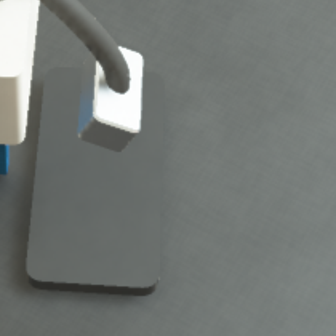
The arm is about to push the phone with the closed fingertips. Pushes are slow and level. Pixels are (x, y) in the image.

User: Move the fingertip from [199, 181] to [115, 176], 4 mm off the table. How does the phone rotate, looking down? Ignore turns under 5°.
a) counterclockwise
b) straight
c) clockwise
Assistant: b
